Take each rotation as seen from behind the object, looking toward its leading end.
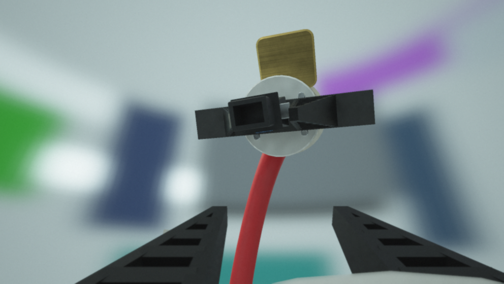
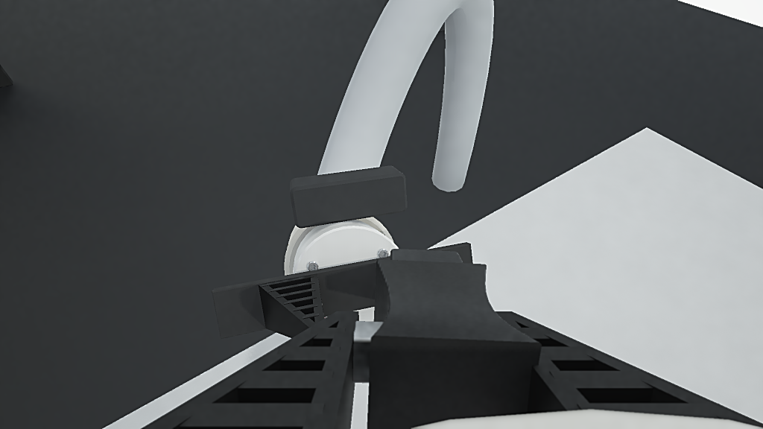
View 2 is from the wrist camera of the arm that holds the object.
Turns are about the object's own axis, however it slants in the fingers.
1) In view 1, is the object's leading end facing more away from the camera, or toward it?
Toward
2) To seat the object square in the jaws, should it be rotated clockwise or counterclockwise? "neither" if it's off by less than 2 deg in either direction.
Counterclockwise
